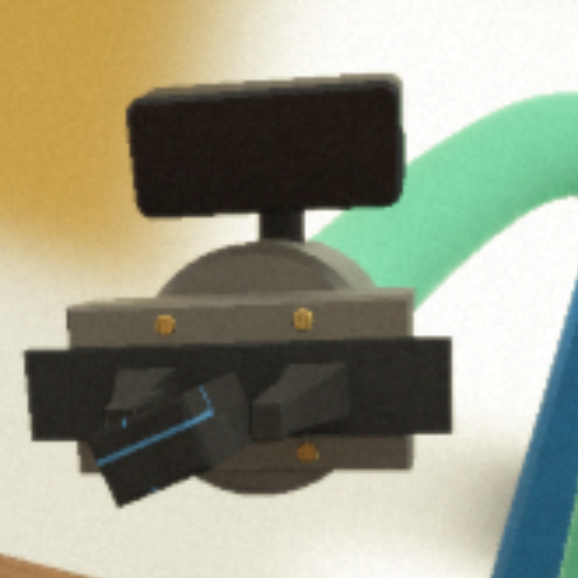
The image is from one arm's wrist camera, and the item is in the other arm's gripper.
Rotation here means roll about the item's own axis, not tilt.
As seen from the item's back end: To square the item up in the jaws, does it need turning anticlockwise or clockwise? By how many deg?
anticlockwise, 22°
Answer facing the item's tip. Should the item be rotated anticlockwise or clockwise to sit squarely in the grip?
clockwise
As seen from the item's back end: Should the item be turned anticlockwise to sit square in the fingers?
yes
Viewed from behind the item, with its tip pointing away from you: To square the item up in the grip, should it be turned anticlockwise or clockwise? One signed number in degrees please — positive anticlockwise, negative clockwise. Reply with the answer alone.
22
